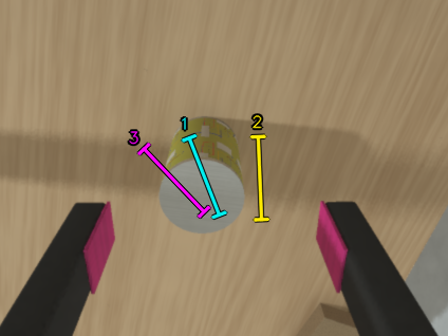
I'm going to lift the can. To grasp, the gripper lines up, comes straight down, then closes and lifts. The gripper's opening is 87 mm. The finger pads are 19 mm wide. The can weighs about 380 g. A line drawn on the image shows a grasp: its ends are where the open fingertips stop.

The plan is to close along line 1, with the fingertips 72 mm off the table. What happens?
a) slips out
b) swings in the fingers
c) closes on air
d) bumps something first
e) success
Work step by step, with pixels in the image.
Open fingertips: (189, 138) and (219, 214)
Way in: clear.
The fingers overlap it by 38 mm from their tips.
Width at the pads: 73 mm
Once gripped, the pads press on it head-on.
Weight: about 380 g
Center of mass: (203, 169), 2 mm horizontally from the middle of where it's gripped
The pads can hold that.
Answer: e
